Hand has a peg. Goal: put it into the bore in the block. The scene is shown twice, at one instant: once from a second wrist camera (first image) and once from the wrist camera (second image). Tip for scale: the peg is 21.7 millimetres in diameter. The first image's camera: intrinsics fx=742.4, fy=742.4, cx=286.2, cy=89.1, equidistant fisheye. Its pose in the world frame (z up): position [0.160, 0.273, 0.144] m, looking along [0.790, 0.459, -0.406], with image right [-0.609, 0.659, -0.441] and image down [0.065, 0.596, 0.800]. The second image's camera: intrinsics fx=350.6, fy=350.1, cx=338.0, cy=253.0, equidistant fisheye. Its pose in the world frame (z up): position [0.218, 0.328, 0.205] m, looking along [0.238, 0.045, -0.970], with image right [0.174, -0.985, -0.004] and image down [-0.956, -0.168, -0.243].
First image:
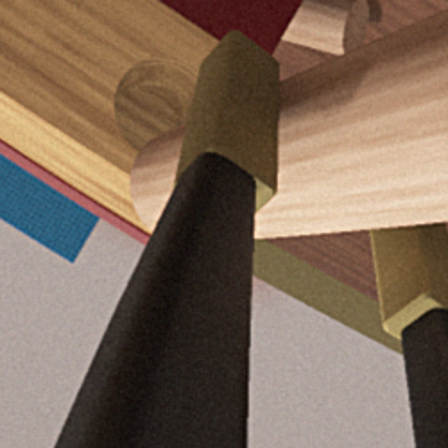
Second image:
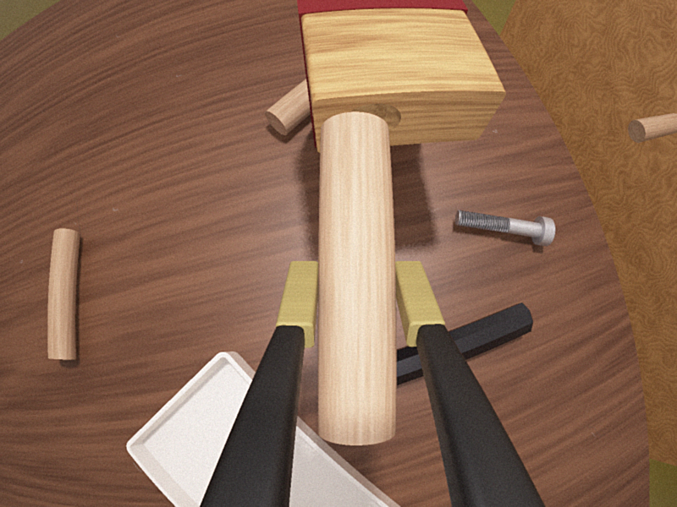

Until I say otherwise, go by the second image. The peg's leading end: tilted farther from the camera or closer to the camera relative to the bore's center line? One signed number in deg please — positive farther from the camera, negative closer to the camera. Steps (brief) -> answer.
If it were straight, the peg would be seen about 57° from end-on
It's seen about 59° from end-on
Its tail end leans 59 - 57 = 2° farther from the camera, so its leading end points closer to the camera
Answer: -2
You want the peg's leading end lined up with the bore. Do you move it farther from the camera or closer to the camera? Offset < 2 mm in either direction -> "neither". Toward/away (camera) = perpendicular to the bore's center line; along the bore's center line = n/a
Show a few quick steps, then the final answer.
The second image: leading end at (354, 130), bore at (371, 121)
The first image: leading end at (184, 185), bore at (167, 107)
Let g be the gap along the axis, d the offset away from the second image's camera, and s the offset to the right in the second image
s ≈ -6.3 mm
In the second image it looks 1.7 mm out along the axis: 0.83 g + 0.56 d + 0.02 s = 1.7
In the first image it looks -8.0 mm out along the axis: 0.32 g + 0.87 d - 0.38 s = -8.0
Solving: g = 13.6 mm, d = -17.0 mm
Answer: Farther
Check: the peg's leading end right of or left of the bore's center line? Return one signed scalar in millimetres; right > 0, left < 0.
-6.3
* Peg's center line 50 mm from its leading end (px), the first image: (333, 148)
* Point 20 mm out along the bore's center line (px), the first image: (192, 83)
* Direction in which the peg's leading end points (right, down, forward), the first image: [-0.51, 0.21, 0.84]
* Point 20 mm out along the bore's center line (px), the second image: (381, 167)
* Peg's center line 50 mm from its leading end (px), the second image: (357, 289)
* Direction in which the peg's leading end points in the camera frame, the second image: [0.00, -0.98, 0.19]
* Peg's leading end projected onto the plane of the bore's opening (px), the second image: (348, 98)
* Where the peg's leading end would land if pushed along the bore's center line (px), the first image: (167, 194)
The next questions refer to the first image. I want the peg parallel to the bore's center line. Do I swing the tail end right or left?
Left
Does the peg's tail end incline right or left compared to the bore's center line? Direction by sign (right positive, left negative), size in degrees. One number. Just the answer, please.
8
